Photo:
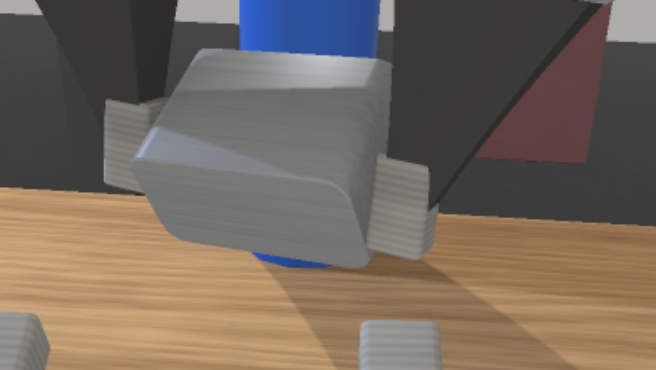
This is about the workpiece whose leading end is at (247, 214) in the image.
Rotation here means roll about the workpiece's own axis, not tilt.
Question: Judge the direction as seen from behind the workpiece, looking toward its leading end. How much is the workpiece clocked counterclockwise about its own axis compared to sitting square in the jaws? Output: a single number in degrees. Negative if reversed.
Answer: -5
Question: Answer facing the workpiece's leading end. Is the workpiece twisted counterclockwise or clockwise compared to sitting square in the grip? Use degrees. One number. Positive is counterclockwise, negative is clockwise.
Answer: 5
